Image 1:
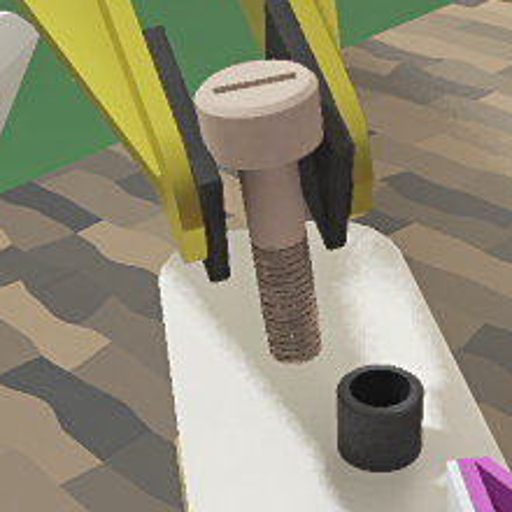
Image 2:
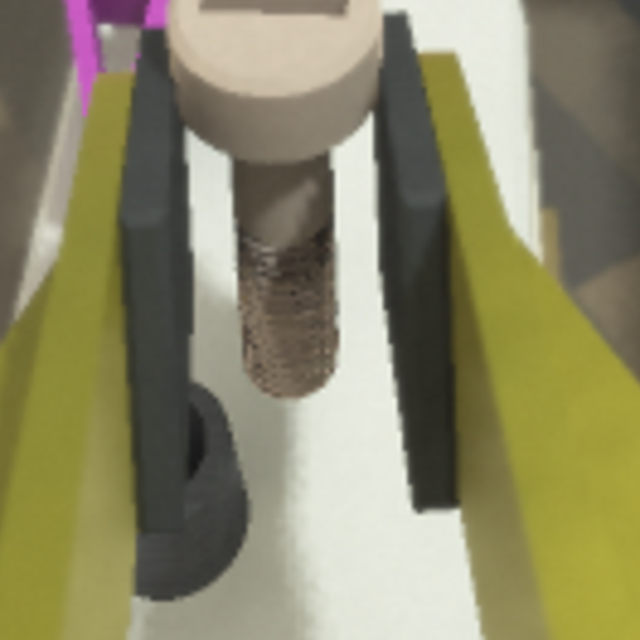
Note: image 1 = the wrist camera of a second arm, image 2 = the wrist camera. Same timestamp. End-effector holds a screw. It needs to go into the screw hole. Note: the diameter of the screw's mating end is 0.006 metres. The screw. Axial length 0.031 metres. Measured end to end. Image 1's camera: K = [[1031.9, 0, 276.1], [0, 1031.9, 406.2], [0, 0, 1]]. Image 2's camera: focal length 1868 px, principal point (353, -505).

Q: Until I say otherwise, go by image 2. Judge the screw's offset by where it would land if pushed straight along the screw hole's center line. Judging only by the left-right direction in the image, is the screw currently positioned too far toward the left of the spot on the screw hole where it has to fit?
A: No
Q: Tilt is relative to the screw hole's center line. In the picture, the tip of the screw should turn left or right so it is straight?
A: right
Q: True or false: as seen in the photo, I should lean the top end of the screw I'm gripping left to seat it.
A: True
